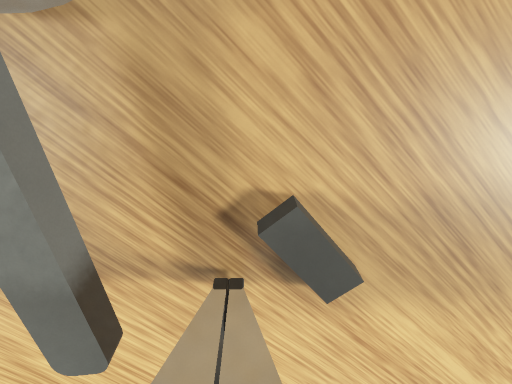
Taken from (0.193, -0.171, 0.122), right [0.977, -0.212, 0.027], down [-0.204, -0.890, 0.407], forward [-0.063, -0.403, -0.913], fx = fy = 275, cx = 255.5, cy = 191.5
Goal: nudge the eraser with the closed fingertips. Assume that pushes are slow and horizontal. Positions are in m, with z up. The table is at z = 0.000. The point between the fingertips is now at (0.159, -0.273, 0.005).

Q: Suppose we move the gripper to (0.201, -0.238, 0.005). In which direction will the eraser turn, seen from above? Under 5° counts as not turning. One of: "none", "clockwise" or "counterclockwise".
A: clockwise

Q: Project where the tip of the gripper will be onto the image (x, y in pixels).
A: (295, 212)

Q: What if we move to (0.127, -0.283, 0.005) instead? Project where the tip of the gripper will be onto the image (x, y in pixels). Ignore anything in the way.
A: (179, 307)

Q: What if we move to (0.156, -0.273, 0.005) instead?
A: (223, 285)

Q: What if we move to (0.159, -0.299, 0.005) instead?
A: (240, 317)
